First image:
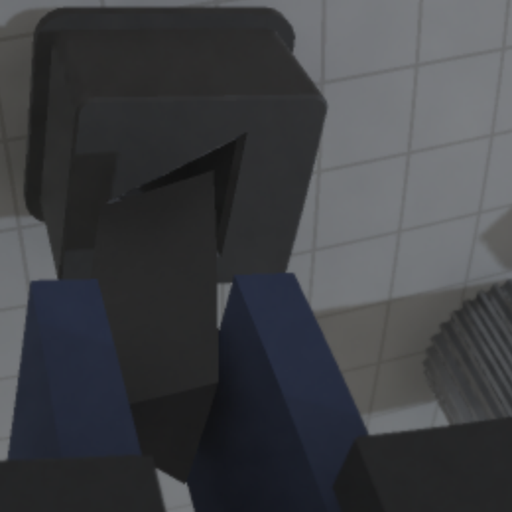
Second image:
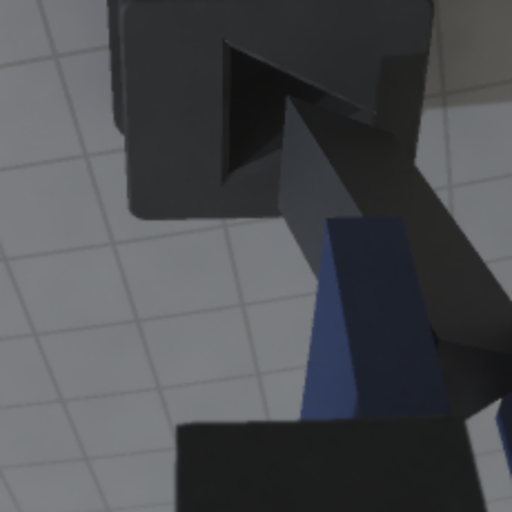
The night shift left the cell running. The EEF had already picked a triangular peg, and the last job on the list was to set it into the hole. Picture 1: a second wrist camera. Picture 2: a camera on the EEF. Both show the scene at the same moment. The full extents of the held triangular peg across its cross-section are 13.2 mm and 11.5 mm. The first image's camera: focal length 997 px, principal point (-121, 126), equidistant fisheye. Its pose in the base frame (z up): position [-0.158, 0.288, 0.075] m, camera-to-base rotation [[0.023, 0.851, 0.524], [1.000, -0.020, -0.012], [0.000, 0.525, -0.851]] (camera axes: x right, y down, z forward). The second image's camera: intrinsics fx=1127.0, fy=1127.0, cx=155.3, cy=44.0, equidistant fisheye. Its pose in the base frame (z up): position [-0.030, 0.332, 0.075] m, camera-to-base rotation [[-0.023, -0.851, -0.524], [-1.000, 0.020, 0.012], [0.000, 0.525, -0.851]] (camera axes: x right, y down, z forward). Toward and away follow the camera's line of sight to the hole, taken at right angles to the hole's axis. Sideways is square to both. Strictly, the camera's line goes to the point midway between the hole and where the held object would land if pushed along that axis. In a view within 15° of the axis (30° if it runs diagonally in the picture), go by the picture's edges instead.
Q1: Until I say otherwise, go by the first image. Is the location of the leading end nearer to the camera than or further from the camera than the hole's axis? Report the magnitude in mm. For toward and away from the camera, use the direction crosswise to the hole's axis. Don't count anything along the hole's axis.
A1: Nearer, 2 mm
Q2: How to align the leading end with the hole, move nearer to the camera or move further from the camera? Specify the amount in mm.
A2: Further, 2 mm
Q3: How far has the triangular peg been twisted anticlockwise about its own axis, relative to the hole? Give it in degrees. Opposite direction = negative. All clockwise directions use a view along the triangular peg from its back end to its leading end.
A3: -1
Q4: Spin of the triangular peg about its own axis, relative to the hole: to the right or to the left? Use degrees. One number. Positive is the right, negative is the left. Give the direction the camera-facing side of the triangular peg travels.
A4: 1
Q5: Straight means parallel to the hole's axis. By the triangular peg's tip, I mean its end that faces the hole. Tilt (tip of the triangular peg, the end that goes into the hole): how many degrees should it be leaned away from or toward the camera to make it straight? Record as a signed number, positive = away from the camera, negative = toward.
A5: -7°
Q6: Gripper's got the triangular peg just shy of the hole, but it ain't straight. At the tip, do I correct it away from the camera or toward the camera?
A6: Toward
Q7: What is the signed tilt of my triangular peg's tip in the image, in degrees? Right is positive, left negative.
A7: 13°
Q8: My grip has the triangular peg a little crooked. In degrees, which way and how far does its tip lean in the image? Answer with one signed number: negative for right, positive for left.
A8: -13°
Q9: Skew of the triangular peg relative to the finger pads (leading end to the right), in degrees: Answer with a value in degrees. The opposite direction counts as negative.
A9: 15
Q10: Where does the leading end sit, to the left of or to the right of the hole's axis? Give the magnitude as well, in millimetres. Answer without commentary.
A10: Left, 3 mm
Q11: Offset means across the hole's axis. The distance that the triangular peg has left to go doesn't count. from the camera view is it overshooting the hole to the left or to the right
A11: to the left
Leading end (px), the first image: (168, 216)
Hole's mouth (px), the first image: (192, 199)
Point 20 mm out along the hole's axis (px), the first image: (241, 318)
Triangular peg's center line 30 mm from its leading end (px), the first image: (158, 417)
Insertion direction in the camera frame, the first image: [0.00, -0.52, 0.85]
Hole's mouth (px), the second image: (275, 115)
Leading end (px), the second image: (319, 146)
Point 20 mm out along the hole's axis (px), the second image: (295, 255)
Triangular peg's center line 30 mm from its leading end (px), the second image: (461, 374)
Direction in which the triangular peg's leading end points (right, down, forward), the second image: [-0.25, -0.51, 0.82]
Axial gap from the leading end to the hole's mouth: 4 mm
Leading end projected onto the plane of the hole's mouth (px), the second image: (314, 121)
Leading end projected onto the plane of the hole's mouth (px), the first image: (160, 194)
